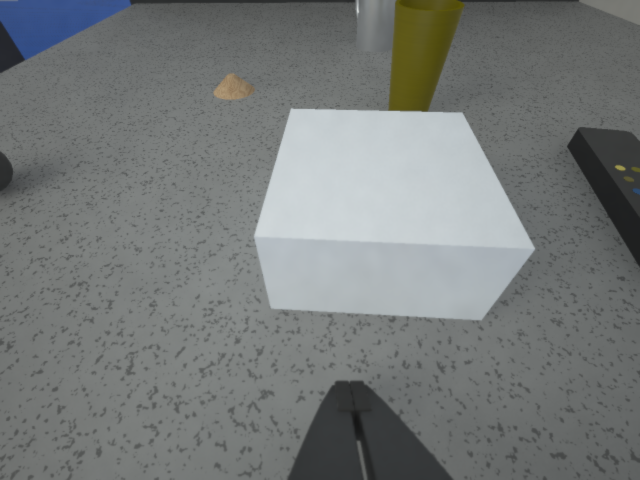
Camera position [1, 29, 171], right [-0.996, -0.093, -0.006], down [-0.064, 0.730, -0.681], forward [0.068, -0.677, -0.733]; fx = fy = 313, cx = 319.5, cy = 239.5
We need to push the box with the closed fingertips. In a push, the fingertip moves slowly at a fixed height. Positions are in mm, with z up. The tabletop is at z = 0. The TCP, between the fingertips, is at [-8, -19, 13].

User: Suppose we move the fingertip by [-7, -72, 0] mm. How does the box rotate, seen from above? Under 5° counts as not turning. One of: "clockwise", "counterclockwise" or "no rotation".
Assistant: no rotation
